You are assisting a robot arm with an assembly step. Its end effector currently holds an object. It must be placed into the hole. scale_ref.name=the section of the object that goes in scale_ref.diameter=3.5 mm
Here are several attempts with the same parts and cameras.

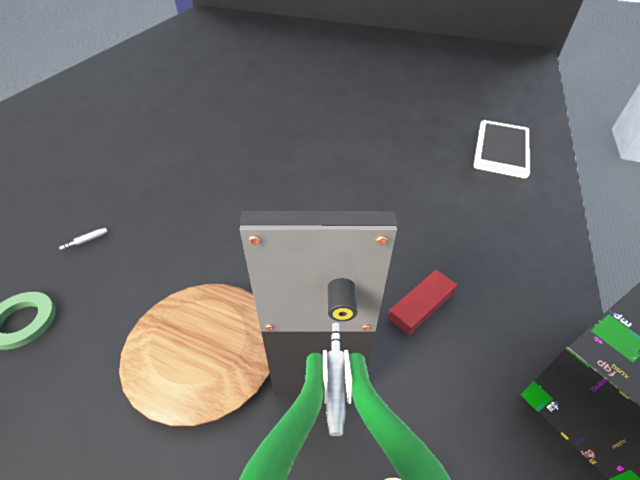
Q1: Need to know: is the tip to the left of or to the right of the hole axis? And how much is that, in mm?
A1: Left, 3 mm
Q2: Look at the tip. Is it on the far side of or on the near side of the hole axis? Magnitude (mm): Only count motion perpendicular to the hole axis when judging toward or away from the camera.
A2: Near side, 2 mm
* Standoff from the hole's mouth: 6 mm

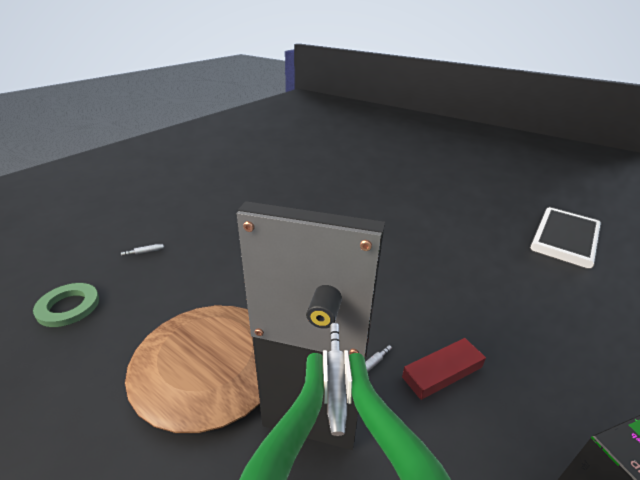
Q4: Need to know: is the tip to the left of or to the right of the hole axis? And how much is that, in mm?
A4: Right, 7 mm
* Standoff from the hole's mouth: 2 mm

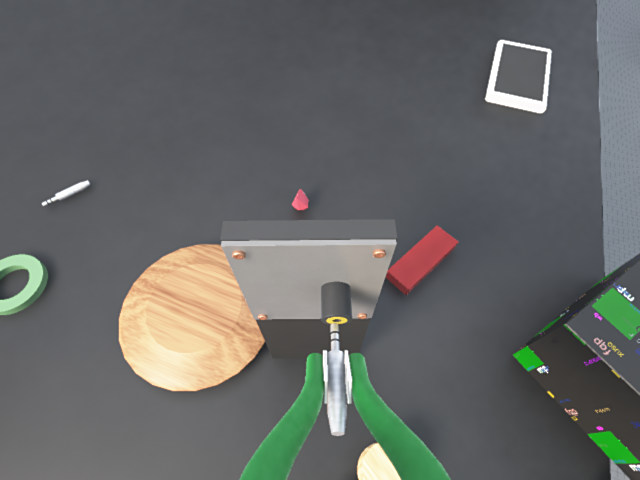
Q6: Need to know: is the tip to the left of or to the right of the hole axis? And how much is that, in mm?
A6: Left, 1 mm
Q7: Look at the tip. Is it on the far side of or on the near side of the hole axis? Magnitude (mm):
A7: Far side, 4 mm
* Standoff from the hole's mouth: 0 mm

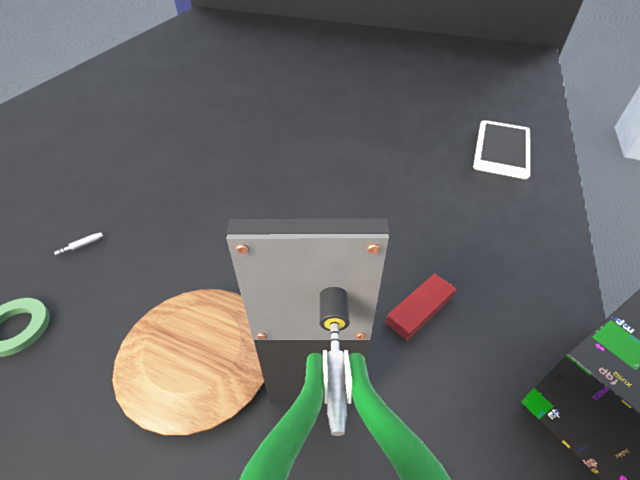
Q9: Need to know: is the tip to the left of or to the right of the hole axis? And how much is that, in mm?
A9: 0 mm
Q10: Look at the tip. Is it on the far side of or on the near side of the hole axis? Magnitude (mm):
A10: 0 mm
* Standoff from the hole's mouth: 0 mm

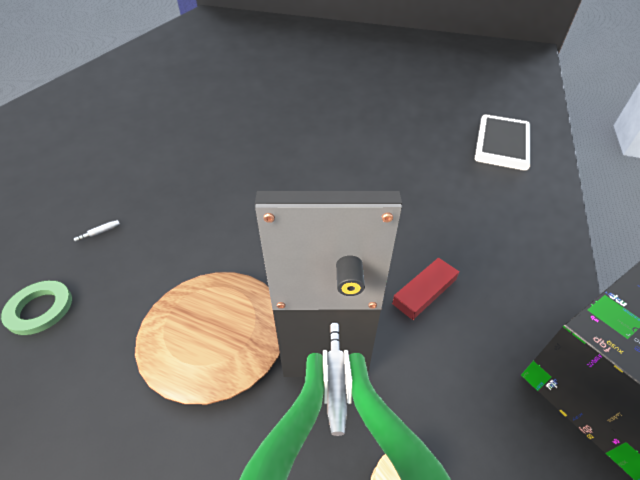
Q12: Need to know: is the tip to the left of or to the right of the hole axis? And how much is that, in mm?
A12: Left, 8 mm
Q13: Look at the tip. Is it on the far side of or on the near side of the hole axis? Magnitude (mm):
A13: Near side, 3 mm
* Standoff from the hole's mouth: 21 mm

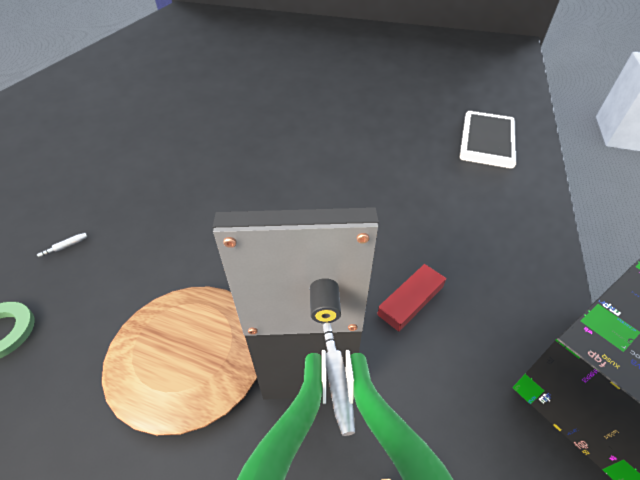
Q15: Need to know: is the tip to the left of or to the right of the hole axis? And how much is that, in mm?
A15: 0 mm
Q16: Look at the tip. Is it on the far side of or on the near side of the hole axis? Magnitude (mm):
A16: Far side, 3 mm
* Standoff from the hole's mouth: 2 mm

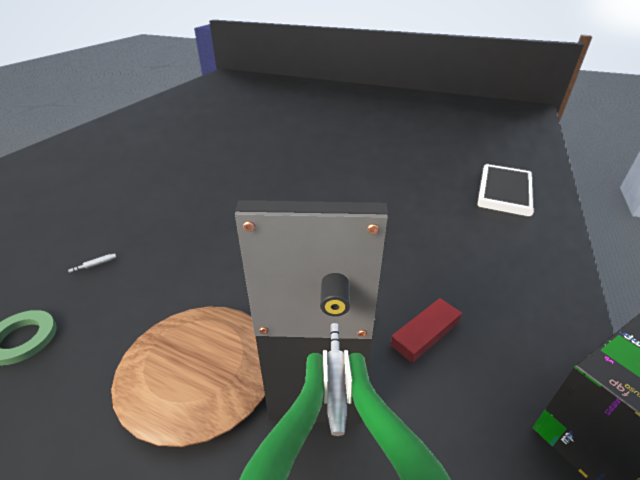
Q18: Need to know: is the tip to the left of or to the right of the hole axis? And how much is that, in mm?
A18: 0 mm
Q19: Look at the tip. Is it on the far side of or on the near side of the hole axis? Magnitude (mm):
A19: Far side, 4 mm
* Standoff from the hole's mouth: 7 mm

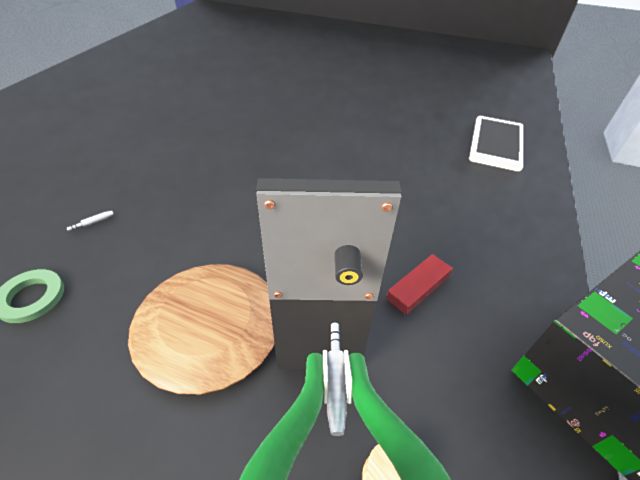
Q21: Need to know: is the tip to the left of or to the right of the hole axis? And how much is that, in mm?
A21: Left, 7 mm
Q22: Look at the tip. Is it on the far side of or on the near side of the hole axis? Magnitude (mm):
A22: Near side, 1 mm
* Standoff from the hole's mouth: 26 mm
